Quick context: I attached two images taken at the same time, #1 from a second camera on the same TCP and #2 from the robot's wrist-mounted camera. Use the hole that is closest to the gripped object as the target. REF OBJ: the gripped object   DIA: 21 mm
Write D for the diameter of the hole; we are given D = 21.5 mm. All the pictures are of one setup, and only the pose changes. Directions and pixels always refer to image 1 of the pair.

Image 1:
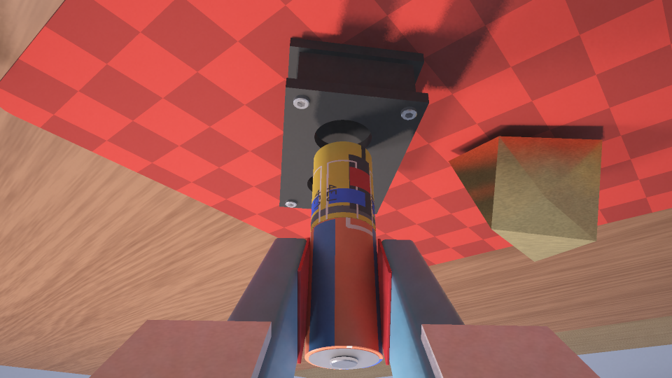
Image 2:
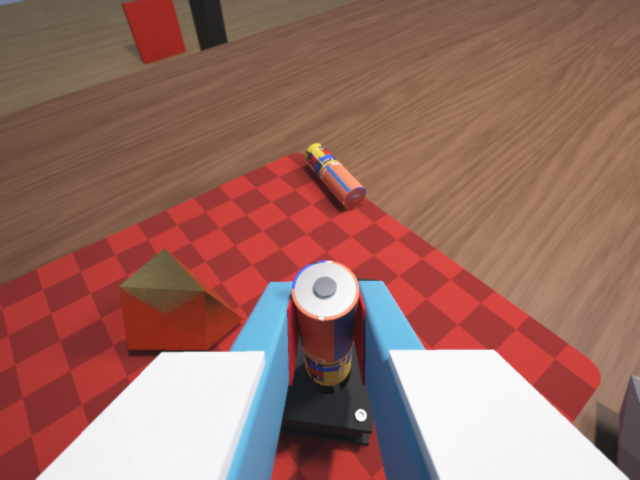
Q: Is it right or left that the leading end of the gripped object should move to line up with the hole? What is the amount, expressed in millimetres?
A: 0.0 mm
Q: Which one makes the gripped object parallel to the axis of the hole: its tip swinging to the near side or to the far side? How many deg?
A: Near side, 6°
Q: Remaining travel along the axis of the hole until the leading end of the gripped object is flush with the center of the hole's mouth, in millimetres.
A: 10.1 mm

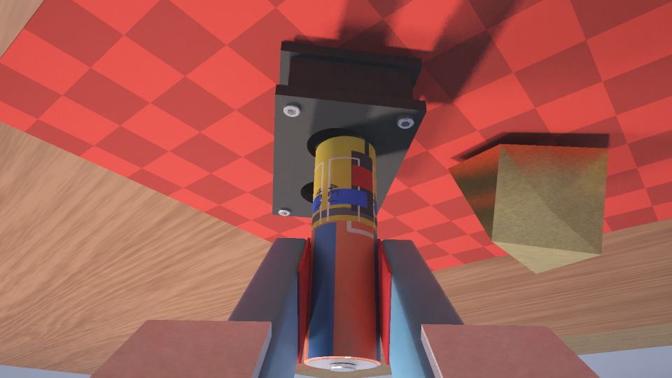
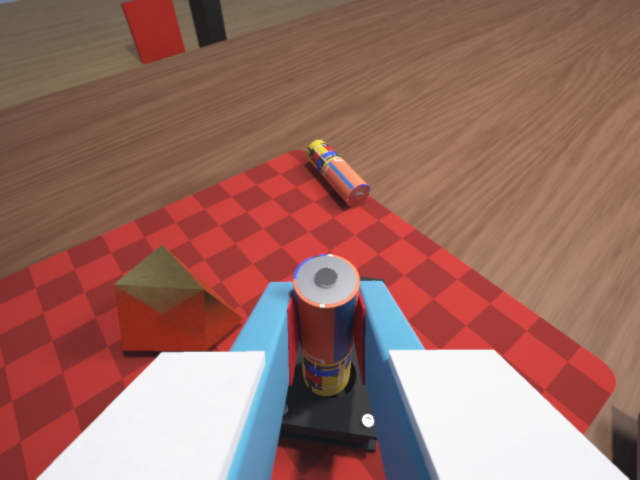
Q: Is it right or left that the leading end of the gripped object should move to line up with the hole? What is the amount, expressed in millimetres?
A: Left, 3.2 mm
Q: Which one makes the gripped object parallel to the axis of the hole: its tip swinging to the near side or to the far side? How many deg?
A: 0°
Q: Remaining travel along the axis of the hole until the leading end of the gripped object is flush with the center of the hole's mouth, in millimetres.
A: 3.4 mm

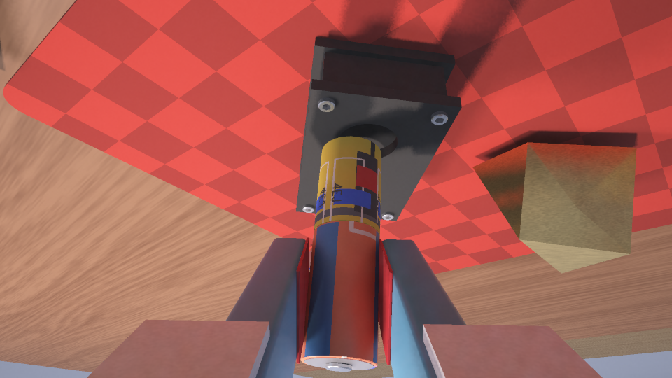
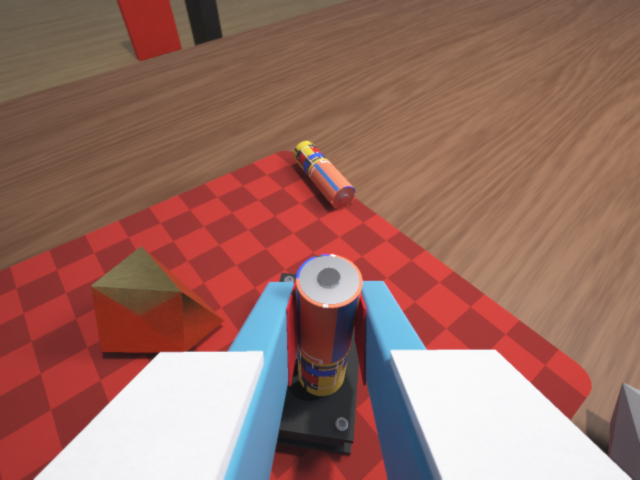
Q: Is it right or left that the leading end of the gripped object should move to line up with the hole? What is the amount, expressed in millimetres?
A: Right, 5.7 mm
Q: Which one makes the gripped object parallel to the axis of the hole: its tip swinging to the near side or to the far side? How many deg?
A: 0°
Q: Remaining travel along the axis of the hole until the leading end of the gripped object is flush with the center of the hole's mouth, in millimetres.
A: 4.8 mm

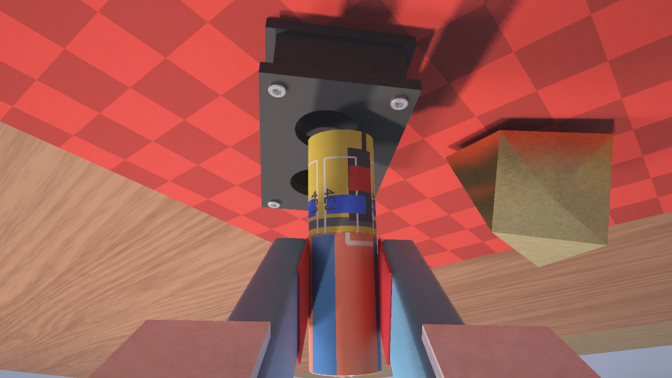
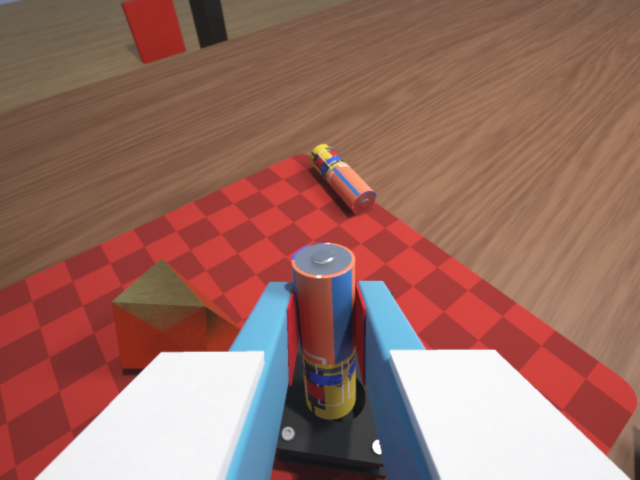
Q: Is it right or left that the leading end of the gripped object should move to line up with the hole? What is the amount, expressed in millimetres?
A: Left, 4.7 mm
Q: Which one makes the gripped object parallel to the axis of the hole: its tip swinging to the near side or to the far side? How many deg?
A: Far side, 17°
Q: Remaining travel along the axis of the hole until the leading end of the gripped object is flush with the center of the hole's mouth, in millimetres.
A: 5.7 mm
